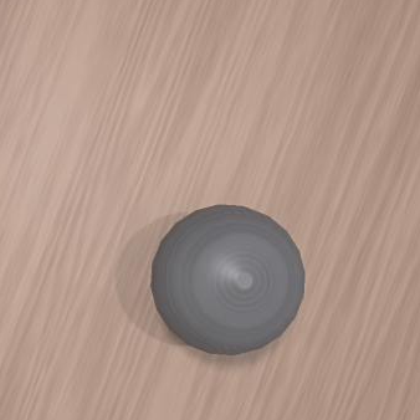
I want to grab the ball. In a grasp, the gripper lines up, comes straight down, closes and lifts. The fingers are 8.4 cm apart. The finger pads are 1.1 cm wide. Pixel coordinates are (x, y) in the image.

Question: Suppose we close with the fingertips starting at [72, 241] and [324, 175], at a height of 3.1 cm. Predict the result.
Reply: A finger catches its edge, and pushes it aside.
